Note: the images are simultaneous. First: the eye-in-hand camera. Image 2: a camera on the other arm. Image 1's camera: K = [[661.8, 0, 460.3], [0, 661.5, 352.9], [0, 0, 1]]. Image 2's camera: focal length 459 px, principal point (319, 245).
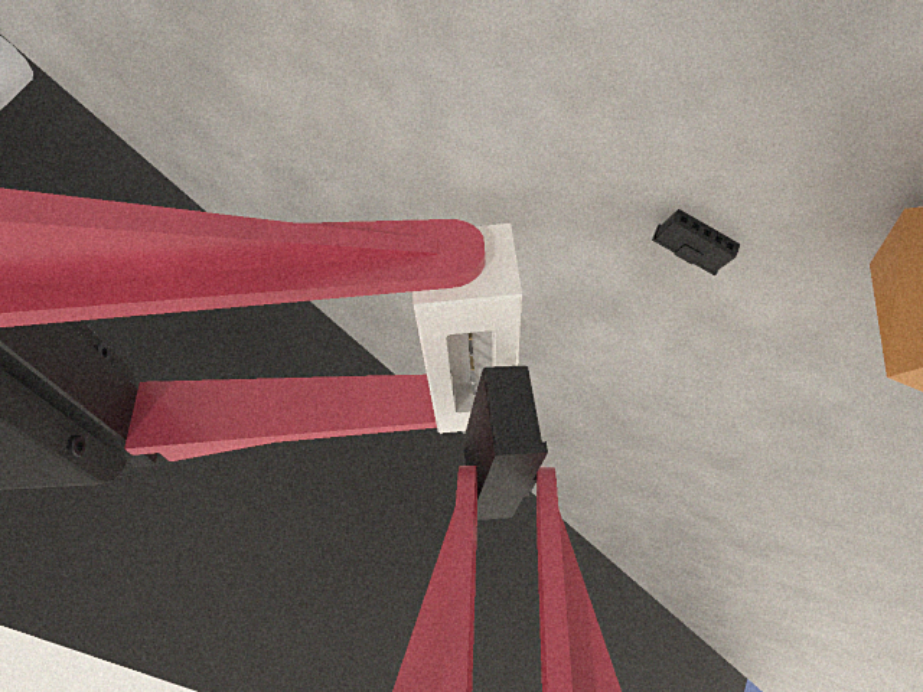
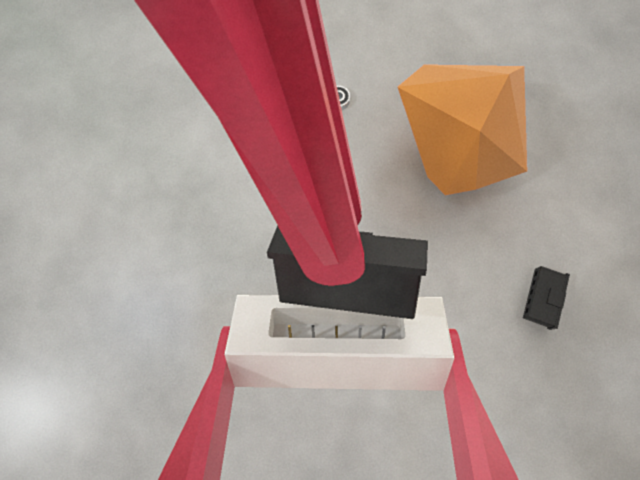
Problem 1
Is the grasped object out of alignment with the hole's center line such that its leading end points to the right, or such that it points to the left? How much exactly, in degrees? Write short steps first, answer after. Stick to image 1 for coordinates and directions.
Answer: Leading end at (492, 406)
10 mm back along its center line: (499, 453)
If it were straight, that would be at (497, 453)
The difference has a component of 1.3 px to the right
At about 5.18 px/mm, that's 1.3 / 5.18 = 0.3 mm
Its back end leans asin(0.3 / 10) = 2° that way, so its leading end points to the left
Answer: left, 2°
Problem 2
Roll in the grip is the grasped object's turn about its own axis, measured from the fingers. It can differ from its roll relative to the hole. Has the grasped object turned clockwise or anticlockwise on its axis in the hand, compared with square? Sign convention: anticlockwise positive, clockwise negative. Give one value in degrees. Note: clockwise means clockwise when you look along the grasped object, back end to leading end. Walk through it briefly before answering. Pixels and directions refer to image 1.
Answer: Across its leading end, its midline runs from (471, 407) to (512, 405)
Square in the fingers, that would run from (471, 409) to (513, 404)
So it's rolled about 10° clockwise
Answer: -10
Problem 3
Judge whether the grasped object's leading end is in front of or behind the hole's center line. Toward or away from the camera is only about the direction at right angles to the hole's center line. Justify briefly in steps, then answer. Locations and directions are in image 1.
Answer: Image 1: leading end at (492, 406), hole at (473, 376)
Image 2: leading end at (347, 298), hole at (336, 322)
Let g be the gap along the axis, d the offset away from image 1's camera, and s the offset to the right in image 1
s ≈ 3.0 mm
In image 1 it looks 6.5 mm out along the axis: 0.88 g + 0.47 d - 0.01 s = 6.5
In image 2 it looks 2.7 mm across the axis (right is positive): 1.0 d - 0.03 s = 2.7
Solving: g = 5.9 mm, d = 2.8 mm
Answer: behind
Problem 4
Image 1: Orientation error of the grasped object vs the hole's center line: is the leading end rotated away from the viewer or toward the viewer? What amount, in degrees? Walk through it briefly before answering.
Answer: If it were straight, the grasped object would be seen about 65° from end-on
It's seen about 64° from end-on
Its back end leans 65 - 64 = 1° toward the viewer, so its leading end points away from the viewer
Answer: away, 1°
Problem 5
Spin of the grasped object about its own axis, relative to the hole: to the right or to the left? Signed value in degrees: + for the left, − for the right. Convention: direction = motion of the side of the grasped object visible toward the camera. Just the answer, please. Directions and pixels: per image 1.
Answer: -9
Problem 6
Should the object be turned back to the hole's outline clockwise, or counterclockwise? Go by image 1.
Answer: counterclockwise
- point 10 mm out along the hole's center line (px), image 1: (478, 421)
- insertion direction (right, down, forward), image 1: [-0.09, -0.86, 0.50]
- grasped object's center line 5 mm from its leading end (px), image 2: (347, 284)
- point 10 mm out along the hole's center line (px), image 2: (336, 297)
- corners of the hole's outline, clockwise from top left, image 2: (271, 307), (402, 309), (406, 339), (267, 337)
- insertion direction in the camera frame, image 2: [0.03, 0.71, 0.70]
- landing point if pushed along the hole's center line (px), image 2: (347, 313)
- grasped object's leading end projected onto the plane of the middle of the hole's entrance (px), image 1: (489, 380)
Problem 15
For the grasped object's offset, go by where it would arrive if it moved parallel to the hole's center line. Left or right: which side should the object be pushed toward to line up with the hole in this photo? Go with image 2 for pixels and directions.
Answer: left
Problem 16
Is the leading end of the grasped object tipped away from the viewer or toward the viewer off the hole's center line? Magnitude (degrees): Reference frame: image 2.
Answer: toward, 1°
